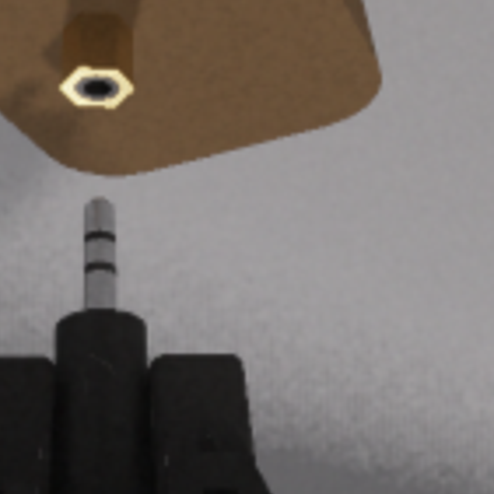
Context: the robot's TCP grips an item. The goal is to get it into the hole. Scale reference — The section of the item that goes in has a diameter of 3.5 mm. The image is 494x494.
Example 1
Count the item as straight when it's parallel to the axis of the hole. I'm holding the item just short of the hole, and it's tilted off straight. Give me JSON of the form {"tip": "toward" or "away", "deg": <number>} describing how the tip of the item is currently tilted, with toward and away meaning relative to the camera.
{"tip": "away", "deg": 3}
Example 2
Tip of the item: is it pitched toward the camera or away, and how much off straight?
Away, 3°
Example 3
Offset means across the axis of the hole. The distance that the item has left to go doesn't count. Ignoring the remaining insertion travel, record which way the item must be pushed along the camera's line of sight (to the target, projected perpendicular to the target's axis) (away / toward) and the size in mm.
Away, 3.4 mm
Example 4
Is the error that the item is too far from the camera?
No
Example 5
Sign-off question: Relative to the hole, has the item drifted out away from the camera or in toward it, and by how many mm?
In toward the camera, 3.4 mm
